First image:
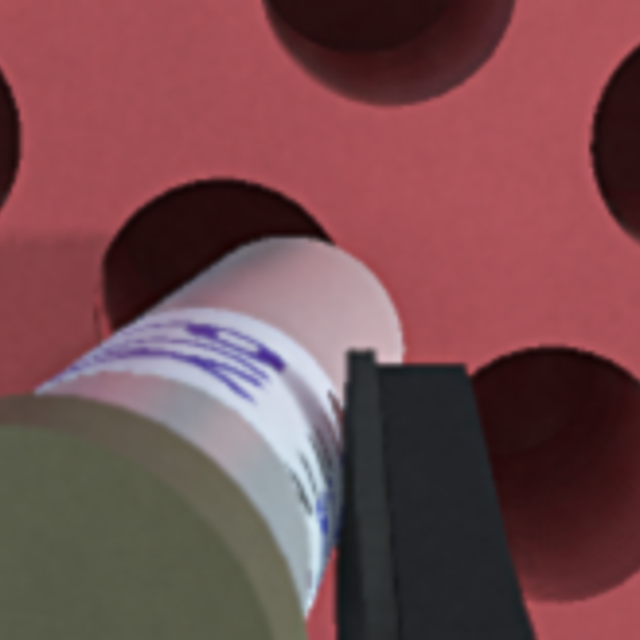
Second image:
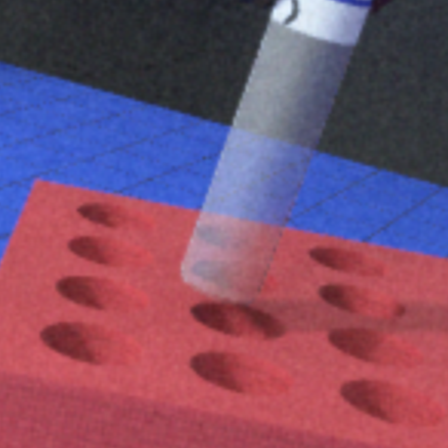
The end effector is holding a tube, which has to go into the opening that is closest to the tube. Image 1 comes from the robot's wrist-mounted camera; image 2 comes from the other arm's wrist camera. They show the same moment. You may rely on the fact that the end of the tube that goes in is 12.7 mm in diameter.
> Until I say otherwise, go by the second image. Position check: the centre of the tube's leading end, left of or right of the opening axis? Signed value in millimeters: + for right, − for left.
-4.2
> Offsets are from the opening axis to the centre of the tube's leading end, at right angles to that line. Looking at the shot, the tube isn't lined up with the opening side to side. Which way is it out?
Left
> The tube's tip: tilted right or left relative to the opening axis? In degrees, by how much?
Left, 7.6 degrees
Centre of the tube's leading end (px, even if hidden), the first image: (292, 348)
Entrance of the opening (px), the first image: (222, 306)
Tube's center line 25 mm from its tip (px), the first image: (245, 406)
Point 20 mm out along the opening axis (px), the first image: (220, 374)
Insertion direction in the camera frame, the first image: [0.03, -0.01, 1.00]
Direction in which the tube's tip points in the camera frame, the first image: [0.14, 0.07, 0.99]
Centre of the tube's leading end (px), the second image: (217, 288)
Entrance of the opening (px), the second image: (238, 320)
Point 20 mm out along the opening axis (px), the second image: (265, 198)
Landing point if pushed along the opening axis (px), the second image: (211, 315)
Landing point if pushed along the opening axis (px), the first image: (290, 333)
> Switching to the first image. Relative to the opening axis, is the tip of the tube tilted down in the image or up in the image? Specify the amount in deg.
Down, 4.2 degrees
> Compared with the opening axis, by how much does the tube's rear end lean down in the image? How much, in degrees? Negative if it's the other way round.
-4.2
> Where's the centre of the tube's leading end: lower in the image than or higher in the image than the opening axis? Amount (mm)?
Lower, 1.5 mm
